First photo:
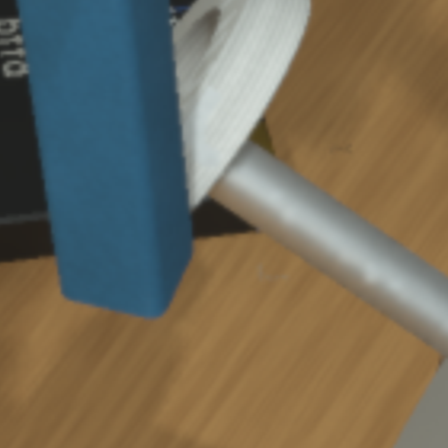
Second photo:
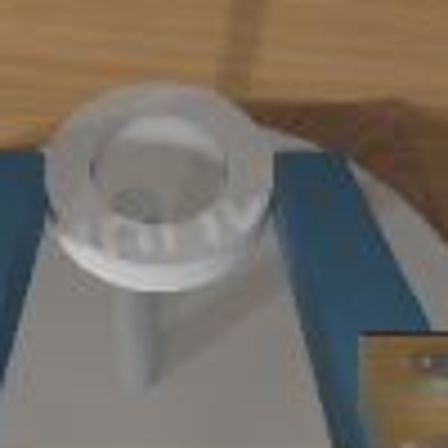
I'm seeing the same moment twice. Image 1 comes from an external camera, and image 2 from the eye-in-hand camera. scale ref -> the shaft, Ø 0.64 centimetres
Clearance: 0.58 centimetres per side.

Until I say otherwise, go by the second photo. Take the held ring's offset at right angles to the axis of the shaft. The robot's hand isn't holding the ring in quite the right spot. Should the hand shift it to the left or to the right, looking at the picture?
It should shift it to the left.
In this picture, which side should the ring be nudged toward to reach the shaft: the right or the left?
It should be nudged toward the left.
